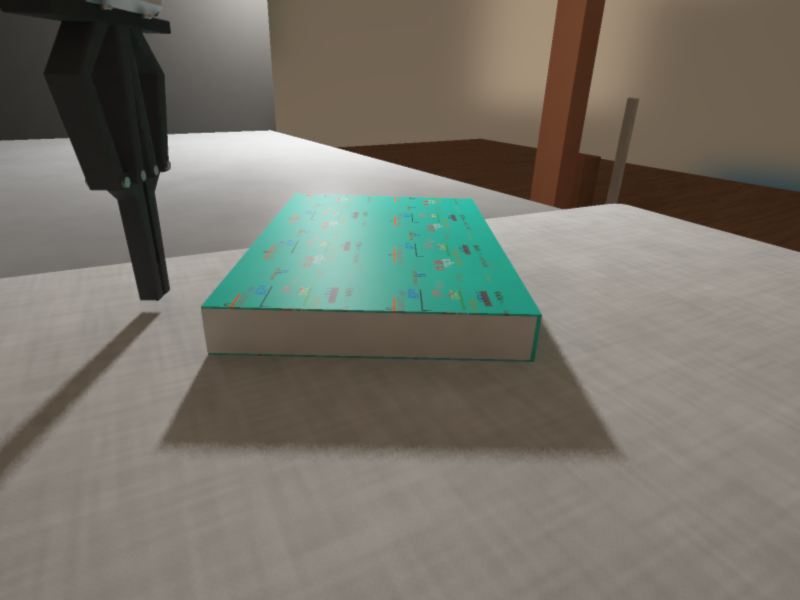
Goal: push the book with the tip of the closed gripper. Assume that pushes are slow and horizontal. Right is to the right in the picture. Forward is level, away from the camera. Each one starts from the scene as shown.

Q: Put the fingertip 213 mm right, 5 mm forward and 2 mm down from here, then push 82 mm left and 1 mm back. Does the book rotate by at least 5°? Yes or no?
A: Yes

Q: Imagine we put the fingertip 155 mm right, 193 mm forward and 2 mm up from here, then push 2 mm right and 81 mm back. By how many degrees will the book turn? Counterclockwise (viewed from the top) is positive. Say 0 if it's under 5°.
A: -11

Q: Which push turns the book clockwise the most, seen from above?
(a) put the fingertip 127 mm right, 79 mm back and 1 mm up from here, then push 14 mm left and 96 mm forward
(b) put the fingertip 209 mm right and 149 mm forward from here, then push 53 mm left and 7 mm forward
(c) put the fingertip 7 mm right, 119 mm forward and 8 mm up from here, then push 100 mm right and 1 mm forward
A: (c)

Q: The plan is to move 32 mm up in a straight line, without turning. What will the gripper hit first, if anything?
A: Nothing

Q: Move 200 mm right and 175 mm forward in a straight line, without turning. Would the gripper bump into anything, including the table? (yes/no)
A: yes

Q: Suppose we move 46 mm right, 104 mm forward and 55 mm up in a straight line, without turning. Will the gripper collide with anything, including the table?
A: No.

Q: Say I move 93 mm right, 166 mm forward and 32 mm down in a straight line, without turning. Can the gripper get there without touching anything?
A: No.

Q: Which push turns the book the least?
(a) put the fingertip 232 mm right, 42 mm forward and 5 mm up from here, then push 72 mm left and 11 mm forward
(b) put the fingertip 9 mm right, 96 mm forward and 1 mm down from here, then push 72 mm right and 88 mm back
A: (a)
